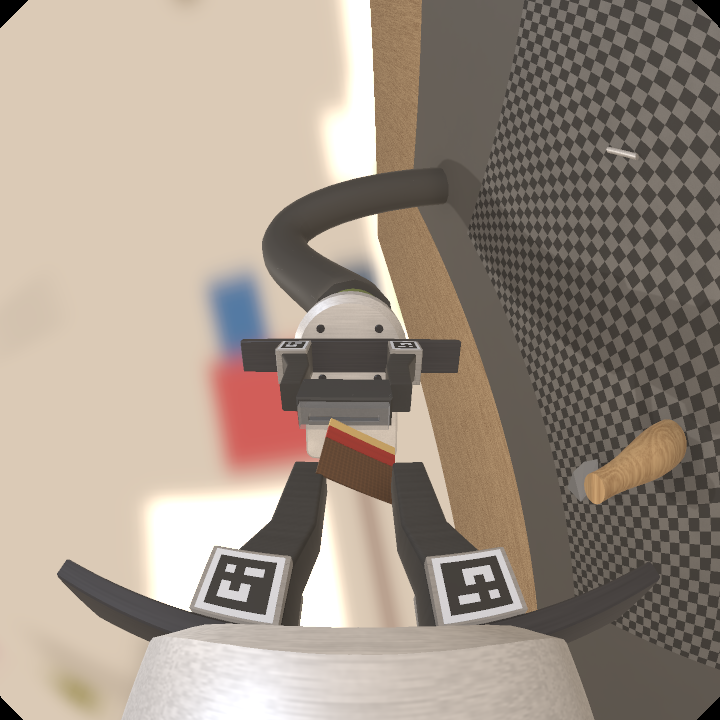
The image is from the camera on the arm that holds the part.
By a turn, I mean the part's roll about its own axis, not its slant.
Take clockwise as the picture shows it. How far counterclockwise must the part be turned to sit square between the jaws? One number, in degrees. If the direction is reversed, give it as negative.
+28.2

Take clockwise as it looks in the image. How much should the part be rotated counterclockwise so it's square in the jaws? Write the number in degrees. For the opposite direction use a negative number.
+28.2

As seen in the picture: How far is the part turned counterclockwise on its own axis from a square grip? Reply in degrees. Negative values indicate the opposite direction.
-28.2

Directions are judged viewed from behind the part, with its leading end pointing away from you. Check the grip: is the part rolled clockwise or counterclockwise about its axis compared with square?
Clockwise
